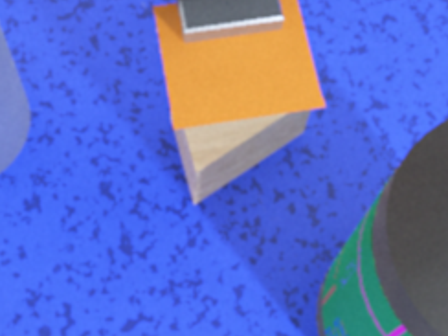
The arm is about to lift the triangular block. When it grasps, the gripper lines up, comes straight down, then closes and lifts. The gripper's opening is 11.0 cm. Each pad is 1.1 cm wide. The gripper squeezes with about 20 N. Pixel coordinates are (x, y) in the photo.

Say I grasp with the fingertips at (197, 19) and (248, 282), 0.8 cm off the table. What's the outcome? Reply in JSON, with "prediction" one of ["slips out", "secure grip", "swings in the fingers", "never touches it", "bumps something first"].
{"prediction": "secure grip"}
